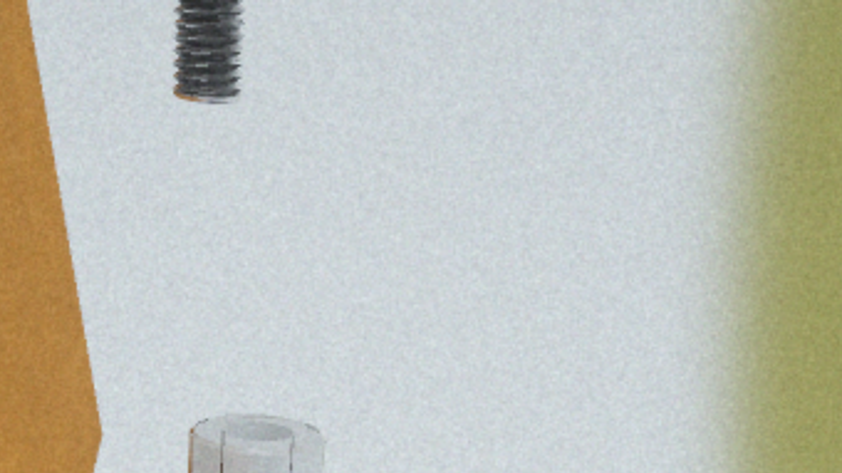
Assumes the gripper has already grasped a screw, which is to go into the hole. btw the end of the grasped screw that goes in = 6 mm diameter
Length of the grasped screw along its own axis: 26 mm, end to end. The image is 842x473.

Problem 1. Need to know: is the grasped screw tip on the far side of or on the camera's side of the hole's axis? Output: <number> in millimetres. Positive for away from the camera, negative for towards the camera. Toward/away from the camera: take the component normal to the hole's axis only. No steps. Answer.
+9.8
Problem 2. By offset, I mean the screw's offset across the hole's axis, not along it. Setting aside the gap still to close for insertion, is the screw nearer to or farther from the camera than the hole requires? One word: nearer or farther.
farther
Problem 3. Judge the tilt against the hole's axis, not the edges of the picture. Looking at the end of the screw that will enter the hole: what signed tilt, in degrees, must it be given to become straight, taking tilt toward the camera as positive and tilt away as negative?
8.6°
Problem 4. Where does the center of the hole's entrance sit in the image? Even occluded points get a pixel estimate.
(258, 431)
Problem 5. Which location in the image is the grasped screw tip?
(207, 97)
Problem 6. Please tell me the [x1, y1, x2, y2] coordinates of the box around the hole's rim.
[222, 421, 293, 441]
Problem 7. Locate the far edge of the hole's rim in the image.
(257, 421)
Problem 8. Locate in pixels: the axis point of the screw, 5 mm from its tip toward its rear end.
(208, 30)
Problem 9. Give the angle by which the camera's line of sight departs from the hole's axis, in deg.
74.9°
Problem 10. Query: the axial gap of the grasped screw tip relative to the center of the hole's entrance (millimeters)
25.8 mm
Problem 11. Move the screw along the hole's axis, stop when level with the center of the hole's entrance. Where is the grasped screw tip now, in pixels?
(200, 400)
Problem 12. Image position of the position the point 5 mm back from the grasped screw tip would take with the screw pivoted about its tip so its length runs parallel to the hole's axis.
(209, 30)
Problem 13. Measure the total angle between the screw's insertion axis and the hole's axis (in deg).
8.6°
